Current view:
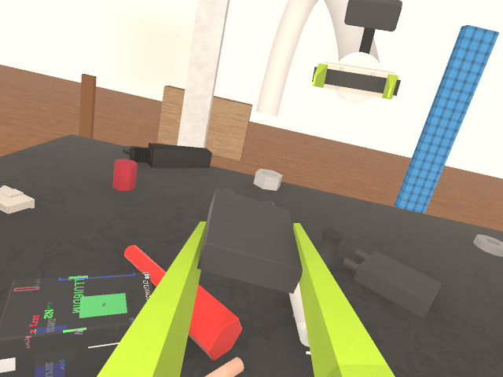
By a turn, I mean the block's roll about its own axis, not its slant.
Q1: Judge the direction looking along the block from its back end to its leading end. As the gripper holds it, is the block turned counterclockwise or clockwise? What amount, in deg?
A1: Clockwise, 18°

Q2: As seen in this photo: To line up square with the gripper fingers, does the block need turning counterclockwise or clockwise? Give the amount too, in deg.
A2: Counterclockwise, 18°
